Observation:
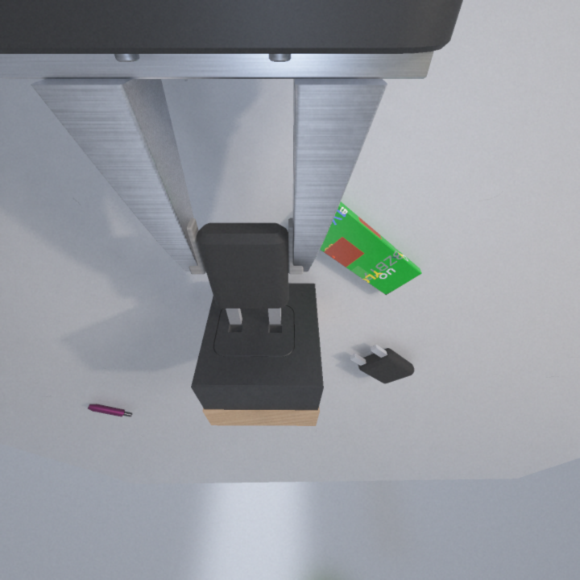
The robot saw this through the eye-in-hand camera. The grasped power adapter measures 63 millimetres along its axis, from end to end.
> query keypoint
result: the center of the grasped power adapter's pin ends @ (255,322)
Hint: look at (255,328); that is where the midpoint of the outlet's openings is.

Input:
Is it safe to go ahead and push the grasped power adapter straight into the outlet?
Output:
Not yet. Shift the grasped power adapter 4.0 mm to the near side. Then push it straight in.
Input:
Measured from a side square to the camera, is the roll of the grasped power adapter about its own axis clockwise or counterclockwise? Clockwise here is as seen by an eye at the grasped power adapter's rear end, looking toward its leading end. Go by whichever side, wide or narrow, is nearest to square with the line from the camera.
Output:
clockwise
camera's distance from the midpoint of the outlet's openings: 15.8 cm
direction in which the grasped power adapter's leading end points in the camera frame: [0.00, 0.68, 0.73]
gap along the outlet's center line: 0.4 mm
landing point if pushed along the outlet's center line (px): (255,322)
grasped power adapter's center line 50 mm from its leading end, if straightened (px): (247,254)
